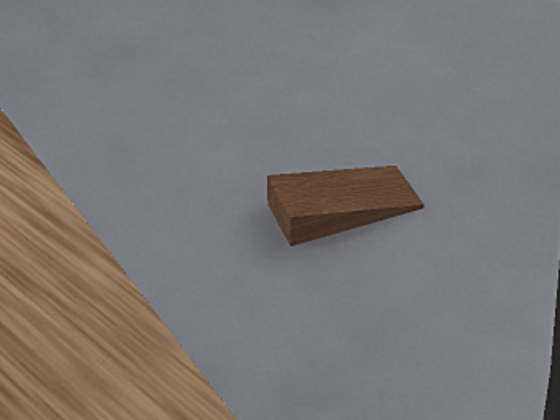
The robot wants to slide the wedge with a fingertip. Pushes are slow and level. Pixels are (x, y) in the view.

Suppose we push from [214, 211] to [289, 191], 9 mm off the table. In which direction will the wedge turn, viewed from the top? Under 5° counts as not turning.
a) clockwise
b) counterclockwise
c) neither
a

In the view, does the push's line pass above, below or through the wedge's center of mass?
Above it

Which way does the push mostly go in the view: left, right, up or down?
right
